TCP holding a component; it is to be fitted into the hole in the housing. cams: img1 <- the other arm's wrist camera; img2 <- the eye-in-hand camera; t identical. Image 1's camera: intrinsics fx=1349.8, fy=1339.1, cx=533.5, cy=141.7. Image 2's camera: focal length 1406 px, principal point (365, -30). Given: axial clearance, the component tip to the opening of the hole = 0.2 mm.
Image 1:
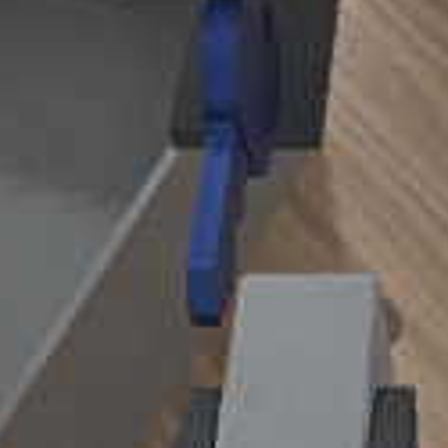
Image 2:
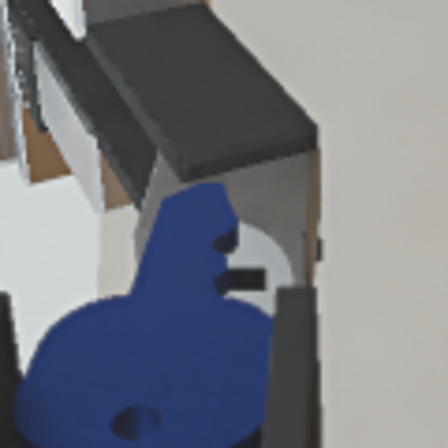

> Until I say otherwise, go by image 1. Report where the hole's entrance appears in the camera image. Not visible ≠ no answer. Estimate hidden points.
(321, 324)
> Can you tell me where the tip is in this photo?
(204, 320)
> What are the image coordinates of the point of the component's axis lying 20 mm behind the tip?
(231, 143)
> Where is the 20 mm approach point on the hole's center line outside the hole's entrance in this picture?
(338, 151)
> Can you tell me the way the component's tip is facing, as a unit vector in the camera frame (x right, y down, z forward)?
[0.01, 0.81, -0.58]
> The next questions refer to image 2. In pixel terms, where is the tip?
(211, 194)
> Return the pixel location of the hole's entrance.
(222, 279)
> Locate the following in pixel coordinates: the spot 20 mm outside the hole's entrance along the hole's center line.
(196, 407)
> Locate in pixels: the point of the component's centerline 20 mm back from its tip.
(175, 314)
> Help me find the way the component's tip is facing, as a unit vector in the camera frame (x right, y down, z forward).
[0.06, -0.39, 0.92]
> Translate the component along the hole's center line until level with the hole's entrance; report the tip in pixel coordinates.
(211, 193)
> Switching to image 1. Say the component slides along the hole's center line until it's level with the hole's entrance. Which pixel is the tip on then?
(204, 322)
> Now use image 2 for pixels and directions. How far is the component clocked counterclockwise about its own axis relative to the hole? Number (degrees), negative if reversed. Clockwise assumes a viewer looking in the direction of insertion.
0
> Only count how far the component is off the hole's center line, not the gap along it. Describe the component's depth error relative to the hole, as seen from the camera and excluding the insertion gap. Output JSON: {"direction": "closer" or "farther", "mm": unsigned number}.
{"direction": "closer", "mm": 10.1}
